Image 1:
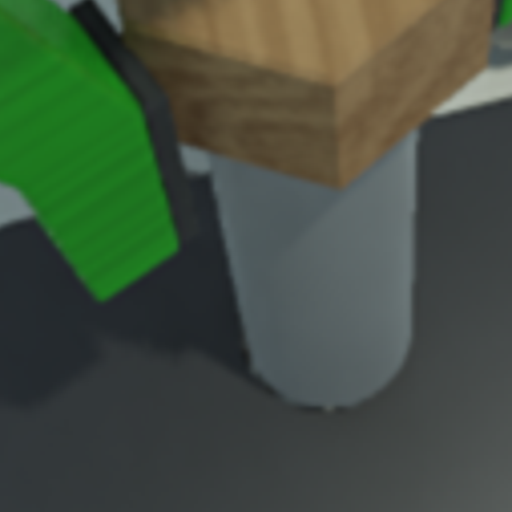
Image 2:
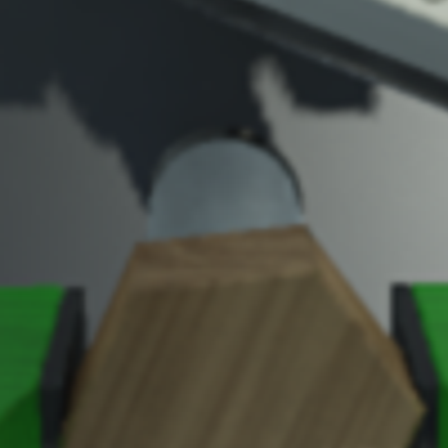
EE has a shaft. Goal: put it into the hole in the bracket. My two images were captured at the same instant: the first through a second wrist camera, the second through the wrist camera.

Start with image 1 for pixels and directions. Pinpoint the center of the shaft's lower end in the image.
(328, 327)
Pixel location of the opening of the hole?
(324, 325)
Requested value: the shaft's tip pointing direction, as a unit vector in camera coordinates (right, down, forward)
[0.00, 0.47, 0.88]
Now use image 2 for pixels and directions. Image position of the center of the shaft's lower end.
(223, 214)
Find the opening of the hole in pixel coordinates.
(224, 202)
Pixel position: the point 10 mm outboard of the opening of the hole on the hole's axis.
(219, 223)
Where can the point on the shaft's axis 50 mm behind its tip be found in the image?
(231, 315)
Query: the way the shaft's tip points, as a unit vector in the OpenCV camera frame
[-0.02, -0.17, 0.99]
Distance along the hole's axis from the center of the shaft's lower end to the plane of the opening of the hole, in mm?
2.0 mm
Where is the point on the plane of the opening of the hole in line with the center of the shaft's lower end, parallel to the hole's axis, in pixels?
(224, 209)
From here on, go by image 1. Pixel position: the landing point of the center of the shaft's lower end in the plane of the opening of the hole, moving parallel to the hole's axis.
(329, 331)
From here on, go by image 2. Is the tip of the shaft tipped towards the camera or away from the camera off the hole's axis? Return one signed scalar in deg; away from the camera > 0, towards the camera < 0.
4
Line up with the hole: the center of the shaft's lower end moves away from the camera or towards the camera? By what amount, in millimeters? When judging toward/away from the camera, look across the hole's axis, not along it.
Towards, 1.0 mm
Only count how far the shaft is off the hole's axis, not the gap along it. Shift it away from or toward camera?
Toward
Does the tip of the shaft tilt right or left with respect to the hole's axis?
Left
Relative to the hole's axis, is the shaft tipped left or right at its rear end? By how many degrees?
Right, 4°
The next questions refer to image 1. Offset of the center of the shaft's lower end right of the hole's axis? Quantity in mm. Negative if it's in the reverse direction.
0.4
